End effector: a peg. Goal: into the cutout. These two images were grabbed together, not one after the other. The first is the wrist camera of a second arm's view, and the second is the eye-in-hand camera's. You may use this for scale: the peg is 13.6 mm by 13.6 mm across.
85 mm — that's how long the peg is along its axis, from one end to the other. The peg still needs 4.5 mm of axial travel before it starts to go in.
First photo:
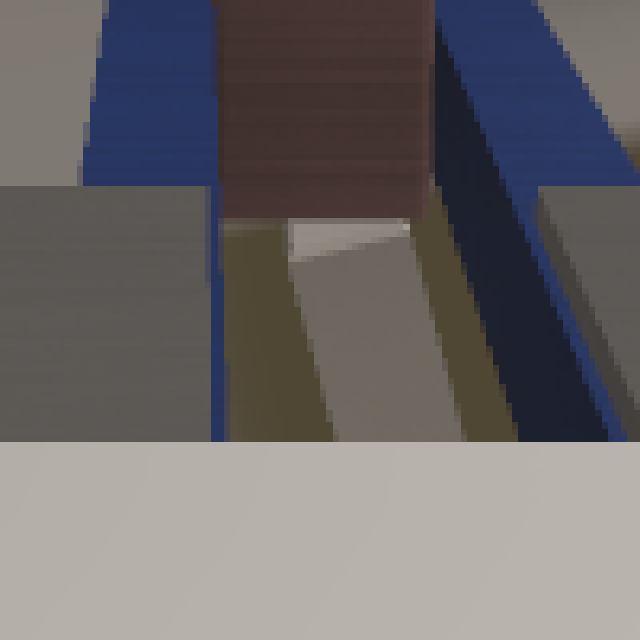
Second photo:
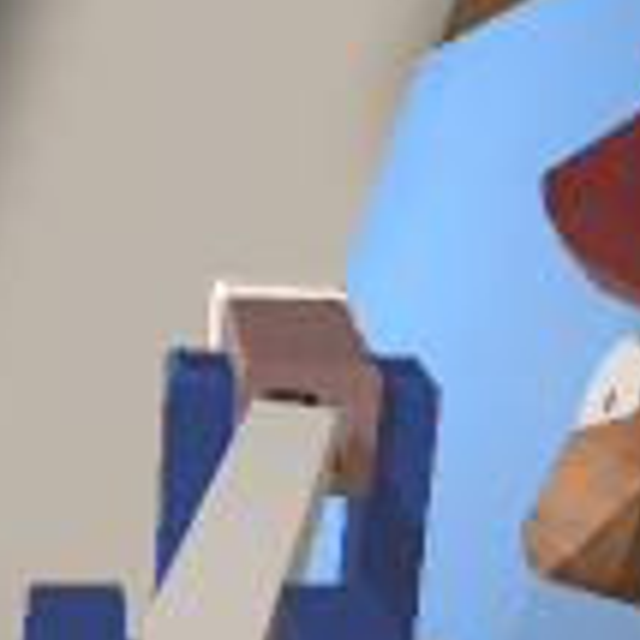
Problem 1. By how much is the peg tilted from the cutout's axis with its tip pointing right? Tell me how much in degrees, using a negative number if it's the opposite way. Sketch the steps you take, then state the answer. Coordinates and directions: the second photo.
Tip at [292, 441]
50 mm back along its center line: [238, 582]
If it were straight, that would be at [340, 589]
The difference has a component of 94.5 px left
At about 7.75 px/mm, that's 94.5 / 7.75 = 12.2 mm
Its rear end leans asin(12.2 / 50) = 14° that way, so its tip points right
So: 14
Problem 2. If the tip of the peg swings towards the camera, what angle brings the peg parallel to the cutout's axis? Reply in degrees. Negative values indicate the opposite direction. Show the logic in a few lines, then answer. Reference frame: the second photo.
Tip at [292, 441]
50 mm back along its center line: [238, 582]
If it were straight, that would be at [340, 589]
The difference has a component of 30.4 px closer to the camera
At about 6.89 px/mm, that's 30.4 / 6.89 = 4.4 mm
Its rear end leans asin(4.4 / 50) = 5° that way, so its tip points farther from the camera
So: 5
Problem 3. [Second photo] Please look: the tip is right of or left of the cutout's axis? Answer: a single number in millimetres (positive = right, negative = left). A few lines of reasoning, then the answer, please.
Tip at [292, 441], cutout at [307, 431]
Gap along the axis ≈ 4.5 mm
Pushed straight in, it lands at [289, 431]
Its miss has a component of 17.0 px left
Scale that way ≈ 6.15 px/mm
Offset = 17.0 / 6.15 = 2.8 mm
So: -2.8
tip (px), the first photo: [340, 211]
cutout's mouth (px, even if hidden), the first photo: [314, 173]
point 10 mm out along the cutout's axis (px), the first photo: [313, 257]
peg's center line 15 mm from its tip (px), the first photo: [373, 333]
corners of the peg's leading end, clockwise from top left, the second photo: [259, 403], [332, 412], [325, 479], [253, 469]
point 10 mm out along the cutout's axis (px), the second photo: [315, 455]
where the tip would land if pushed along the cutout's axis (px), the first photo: [341, 173]
